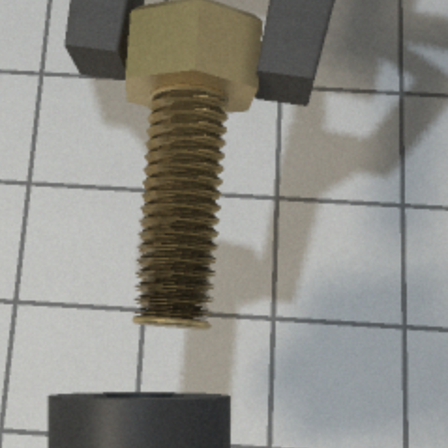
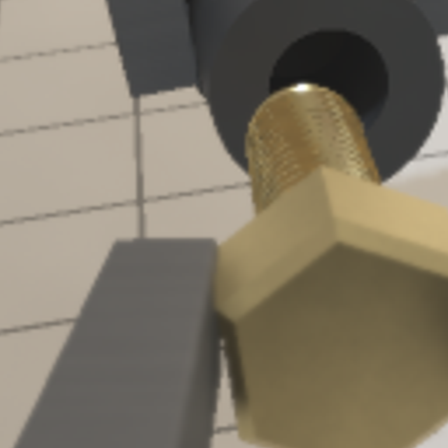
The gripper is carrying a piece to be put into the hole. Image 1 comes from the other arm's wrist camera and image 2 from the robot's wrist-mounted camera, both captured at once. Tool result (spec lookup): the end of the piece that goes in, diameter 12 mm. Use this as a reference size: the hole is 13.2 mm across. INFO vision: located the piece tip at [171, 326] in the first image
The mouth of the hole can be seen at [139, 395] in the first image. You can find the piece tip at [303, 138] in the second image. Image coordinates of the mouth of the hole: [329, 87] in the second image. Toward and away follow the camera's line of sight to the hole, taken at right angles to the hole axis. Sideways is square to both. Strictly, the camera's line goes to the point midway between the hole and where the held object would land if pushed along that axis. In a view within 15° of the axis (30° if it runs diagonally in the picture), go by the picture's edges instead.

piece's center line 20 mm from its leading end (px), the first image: [182, 190]
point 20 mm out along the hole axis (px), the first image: [139, 256]
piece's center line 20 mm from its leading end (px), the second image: [322, 218]
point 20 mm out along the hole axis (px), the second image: [367, 154]
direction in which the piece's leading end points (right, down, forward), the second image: [-0.14, -0.23, 0.96]
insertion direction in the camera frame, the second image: [-0.22, -0.23, 0.95]
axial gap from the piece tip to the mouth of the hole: 10 mm
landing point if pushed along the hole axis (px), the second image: [288, 106]
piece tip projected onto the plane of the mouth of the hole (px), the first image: [171, 395]

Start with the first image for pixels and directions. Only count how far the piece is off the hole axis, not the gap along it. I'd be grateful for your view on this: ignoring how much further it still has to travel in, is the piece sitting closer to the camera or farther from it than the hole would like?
farther

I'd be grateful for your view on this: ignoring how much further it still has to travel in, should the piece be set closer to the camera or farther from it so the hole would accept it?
closer

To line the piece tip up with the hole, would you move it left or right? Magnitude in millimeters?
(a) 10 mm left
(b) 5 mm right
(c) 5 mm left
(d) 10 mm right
c

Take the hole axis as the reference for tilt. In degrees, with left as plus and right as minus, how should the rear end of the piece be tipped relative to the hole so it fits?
+5°

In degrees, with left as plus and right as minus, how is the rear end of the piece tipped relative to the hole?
-5°
